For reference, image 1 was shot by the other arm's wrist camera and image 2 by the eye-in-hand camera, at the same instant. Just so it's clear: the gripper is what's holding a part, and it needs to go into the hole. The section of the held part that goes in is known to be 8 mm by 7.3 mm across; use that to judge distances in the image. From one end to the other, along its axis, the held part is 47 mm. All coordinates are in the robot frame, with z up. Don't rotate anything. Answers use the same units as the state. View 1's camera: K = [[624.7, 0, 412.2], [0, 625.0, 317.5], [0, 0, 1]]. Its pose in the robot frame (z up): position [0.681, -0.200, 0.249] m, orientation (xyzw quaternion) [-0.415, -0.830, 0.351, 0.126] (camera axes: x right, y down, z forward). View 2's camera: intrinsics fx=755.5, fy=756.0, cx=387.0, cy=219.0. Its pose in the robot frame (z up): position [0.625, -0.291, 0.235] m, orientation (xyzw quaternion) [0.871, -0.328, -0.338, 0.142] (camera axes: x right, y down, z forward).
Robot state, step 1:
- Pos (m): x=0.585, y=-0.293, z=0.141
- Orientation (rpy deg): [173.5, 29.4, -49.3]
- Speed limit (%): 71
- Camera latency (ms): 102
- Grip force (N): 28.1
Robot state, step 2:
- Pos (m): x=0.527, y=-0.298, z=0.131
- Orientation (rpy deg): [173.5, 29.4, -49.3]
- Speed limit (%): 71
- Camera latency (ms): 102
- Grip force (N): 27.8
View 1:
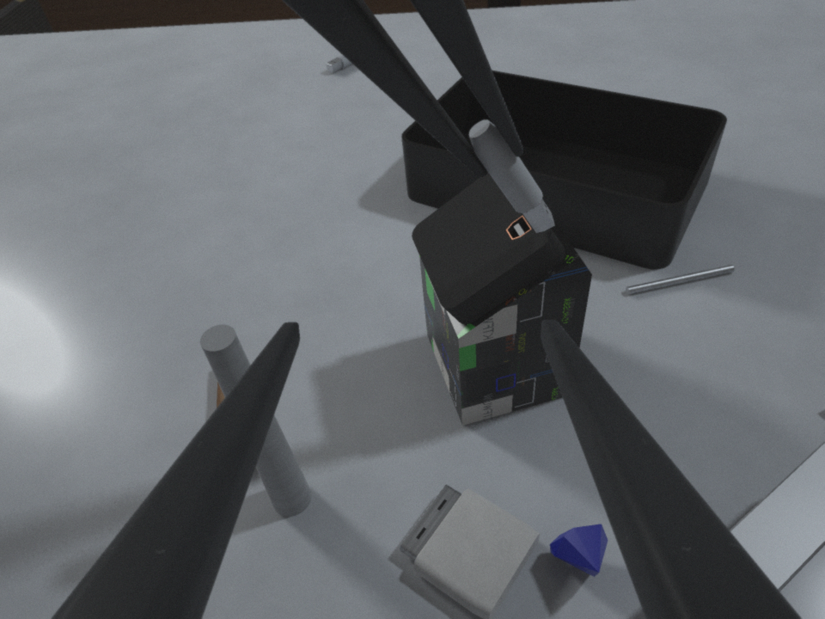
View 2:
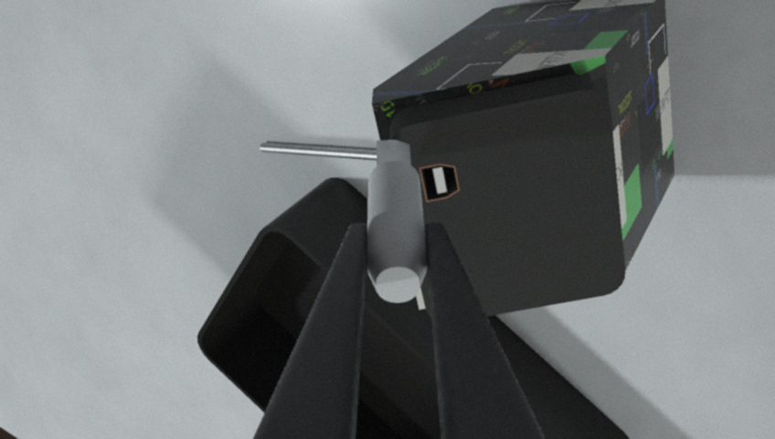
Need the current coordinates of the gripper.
x=0.527, y=-0.298, z=0.131
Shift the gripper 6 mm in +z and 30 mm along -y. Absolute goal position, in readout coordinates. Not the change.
x=0.527, y=-0.328, z=0.137
